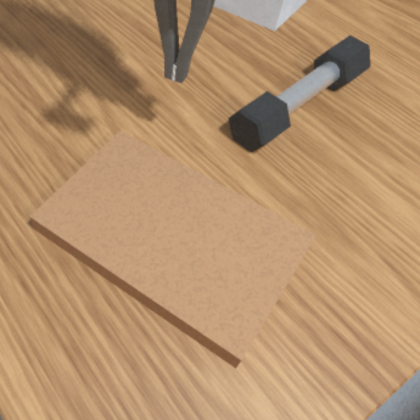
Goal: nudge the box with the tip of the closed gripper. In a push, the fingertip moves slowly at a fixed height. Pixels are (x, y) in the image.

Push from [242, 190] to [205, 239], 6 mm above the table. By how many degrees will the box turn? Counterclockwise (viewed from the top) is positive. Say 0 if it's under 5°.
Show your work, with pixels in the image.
In the image, it goes mostly down.
The center of mass is at [169, 232].
The push's line passes right of the center of mass.
Pushing down, right of the center of mass, turns it clockwise.
Answer: -13
